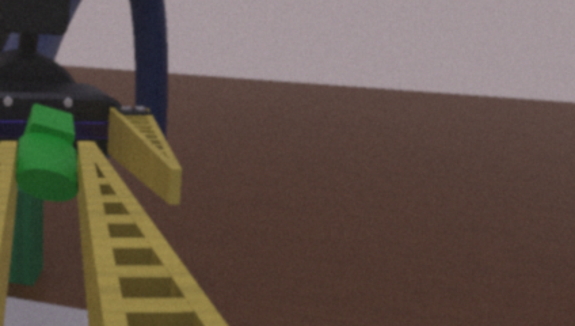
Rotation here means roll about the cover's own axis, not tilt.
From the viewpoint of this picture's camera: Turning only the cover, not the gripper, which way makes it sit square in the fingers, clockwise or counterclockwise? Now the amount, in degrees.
16° counterclockwise
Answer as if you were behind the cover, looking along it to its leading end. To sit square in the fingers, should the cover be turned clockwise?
no
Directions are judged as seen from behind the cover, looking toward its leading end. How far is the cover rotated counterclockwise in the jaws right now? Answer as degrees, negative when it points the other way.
-16
